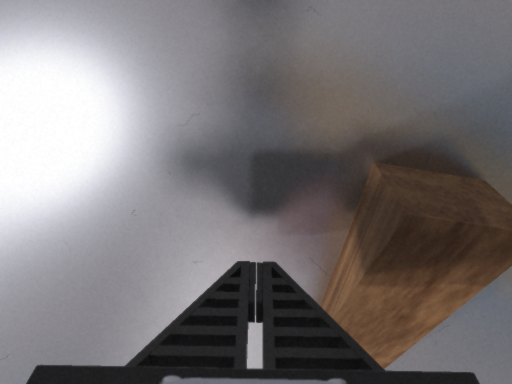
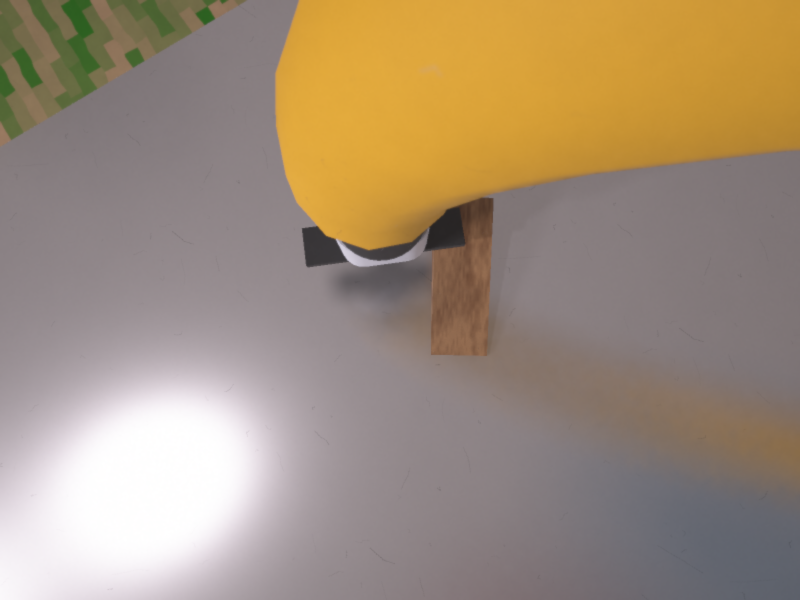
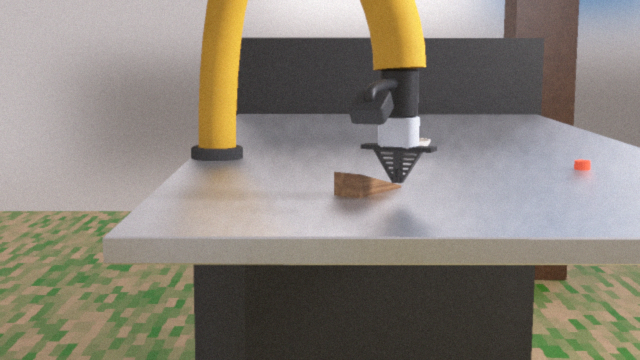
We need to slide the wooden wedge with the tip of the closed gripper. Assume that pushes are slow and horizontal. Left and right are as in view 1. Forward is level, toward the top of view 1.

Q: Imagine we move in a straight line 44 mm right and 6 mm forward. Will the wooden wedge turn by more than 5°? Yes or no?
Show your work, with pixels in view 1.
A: The push goes from [256, 271] to [388, 259].
In view 1, it goes mostly right.
The center of mass is at [398, 276]. Projected to the push's height, it's at [405, 292].
The push's line passes above the center of mass.
Pushing right, above the center of mass, turns it clockwise.
Answer: Yes

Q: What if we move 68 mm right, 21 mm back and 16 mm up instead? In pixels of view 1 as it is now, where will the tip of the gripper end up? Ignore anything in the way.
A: [461, 356]

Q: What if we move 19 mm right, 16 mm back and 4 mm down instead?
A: [306, 296]
